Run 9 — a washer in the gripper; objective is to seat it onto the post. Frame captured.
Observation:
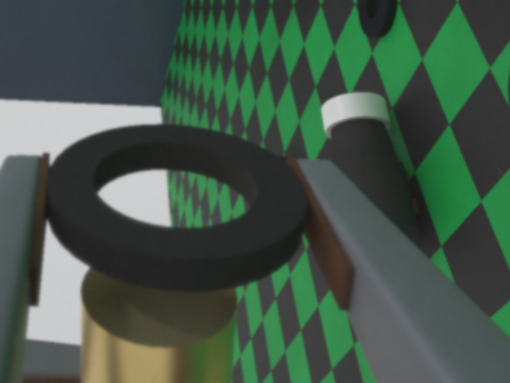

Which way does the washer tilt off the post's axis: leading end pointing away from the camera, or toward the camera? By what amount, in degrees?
0 deg

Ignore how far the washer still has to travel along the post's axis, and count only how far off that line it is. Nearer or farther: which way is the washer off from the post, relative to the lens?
Farther

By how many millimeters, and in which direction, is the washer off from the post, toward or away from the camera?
5.4 mm away from the camera

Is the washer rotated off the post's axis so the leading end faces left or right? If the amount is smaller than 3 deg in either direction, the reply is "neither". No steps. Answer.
neither
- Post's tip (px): [158, 290]
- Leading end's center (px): [172, 210]
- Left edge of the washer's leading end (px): [48, 200]
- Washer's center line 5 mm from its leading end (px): [174, 184]
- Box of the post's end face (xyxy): [81, 244, 237, 347]
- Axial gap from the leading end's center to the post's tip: 12.1 mm
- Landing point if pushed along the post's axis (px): [170, 271]
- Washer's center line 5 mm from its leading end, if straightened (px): [173, 184]
